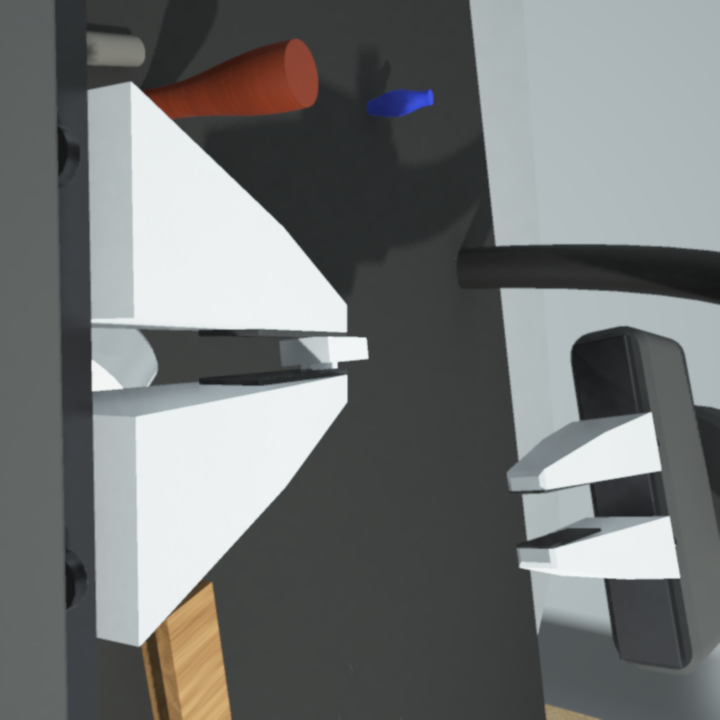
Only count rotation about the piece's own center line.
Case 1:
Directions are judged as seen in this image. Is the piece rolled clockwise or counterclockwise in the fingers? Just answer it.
counterclockwise
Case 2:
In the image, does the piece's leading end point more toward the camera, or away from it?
away
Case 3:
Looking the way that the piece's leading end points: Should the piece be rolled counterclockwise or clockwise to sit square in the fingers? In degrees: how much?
clockwise, 5.6°
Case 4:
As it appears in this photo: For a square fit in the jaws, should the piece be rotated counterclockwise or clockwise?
clockwise
